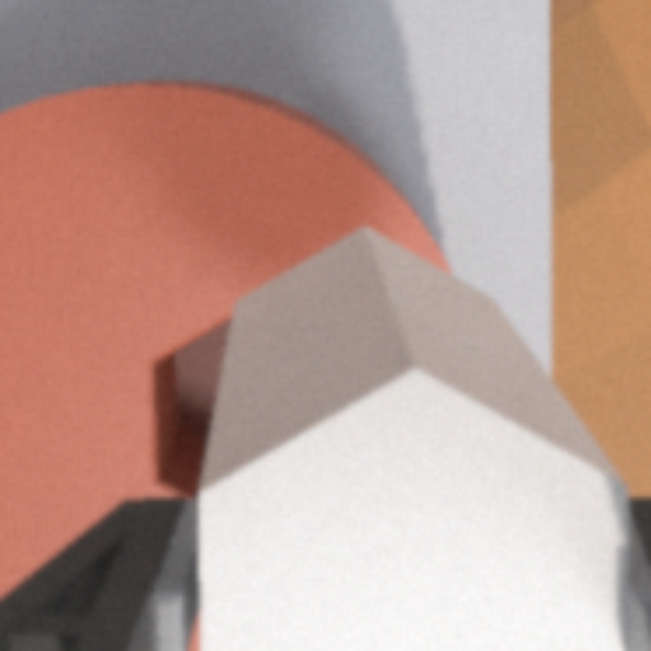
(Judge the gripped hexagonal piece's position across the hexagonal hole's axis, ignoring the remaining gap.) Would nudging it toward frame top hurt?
Yes
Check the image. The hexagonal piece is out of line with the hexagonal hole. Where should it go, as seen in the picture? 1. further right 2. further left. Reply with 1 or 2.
2
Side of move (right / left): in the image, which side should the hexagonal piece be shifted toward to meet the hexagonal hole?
Left
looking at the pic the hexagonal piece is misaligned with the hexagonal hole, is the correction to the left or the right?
to the left
